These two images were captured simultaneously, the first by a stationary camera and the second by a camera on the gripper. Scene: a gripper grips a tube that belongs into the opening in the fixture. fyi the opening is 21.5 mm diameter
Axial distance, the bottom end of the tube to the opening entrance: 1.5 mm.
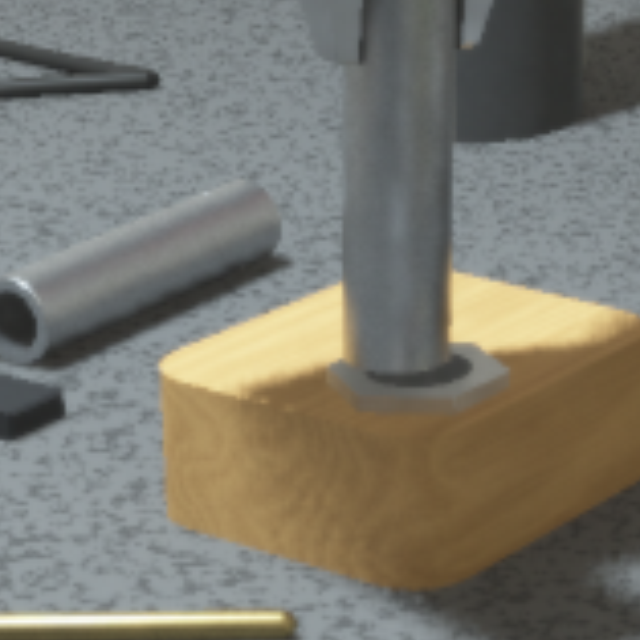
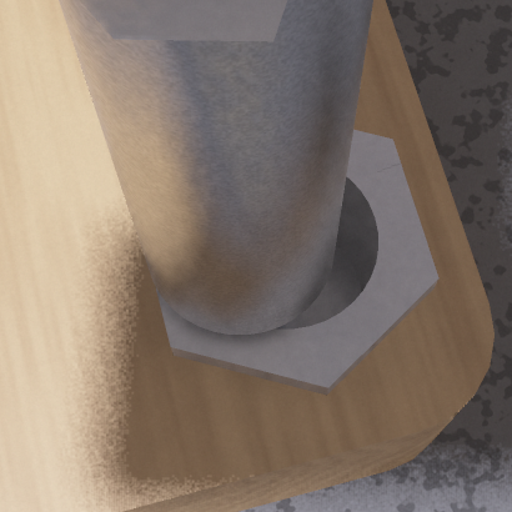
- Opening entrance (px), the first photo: (418, 368)
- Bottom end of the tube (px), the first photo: (396, 355)
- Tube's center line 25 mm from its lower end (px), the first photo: (397, 234)
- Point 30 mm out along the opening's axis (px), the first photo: (415, 222)
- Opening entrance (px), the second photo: (285, 239)
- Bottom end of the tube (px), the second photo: (240, 245)
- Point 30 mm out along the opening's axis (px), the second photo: (289, 108)
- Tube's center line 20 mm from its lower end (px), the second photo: (233, 160)
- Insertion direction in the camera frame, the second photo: [-0.02, 0.27, 0.96]
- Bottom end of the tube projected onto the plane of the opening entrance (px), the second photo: (241, 250)
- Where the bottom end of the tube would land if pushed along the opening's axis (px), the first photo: (396, 362)
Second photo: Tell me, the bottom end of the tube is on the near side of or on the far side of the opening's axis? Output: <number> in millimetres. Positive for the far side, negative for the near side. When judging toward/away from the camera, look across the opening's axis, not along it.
-1.2
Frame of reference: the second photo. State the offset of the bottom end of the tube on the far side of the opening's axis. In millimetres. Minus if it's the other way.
-1.2
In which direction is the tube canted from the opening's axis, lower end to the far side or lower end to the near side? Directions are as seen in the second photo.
Near side
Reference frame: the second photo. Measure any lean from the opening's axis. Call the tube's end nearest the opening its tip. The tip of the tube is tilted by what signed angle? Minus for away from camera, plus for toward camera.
+2°
